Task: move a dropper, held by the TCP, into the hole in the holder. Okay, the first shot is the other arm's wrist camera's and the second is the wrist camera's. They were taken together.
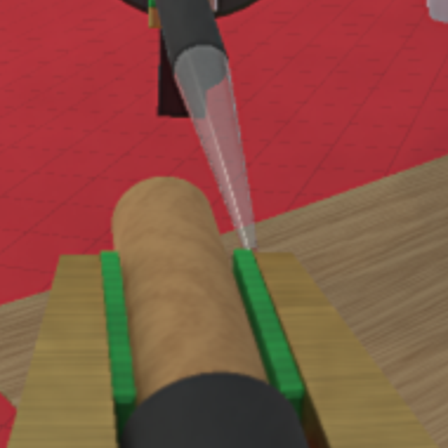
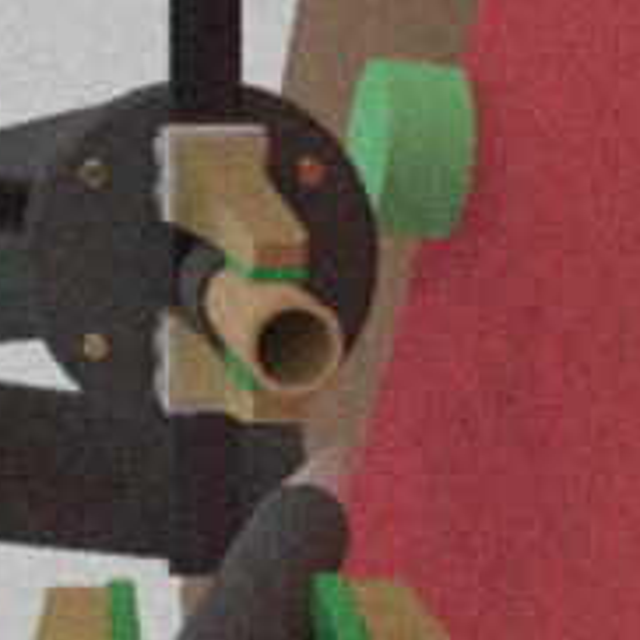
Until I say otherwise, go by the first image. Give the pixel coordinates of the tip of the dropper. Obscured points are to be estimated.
(251, 252)
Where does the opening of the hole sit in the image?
(162, 222)
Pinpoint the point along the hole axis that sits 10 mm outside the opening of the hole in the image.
(155, 191)
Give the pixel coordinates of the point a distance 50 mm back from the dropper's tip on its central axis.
(197, 55)
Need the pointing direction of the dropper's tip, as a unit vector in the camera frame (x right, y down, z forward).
[0.03, 0.52, -0.85]
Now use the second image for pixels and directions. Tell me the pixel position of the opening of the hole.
(294, 347)
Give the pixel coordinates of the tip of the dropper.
(339, 446)
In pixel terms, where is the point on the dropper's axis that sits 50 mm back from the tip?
(296, 540)
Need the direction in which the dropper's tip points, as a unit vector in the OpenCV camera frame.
[0.24, -0.11, 0.97]
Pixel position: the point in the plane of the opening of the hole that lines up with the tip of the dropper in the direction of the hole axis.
(336, 442)
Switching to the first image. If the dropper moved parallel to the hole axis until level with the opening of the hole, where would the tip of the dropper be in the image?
(254, 260)
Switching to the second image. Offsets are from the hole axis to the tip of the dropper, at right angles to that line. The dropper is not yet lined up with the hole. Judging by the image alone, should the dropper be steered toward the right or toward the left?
Toward the left
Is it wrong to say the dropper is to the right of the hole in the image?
No
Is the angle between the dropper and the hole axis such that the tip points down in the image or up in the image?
Down
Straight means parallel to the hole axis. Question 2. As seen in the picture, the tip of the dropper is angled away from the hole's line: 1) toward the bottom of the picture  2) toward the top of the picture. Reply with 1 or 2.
1
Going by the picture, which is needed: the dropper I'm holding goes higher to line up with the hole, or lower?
higher
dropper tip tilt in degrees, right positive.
15
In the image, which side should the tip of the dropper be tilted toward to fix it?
Left
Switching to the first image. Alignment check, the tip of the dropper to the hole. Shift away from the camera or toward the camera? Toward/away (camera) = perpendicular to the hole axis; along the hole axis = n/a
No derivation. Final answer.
Toward
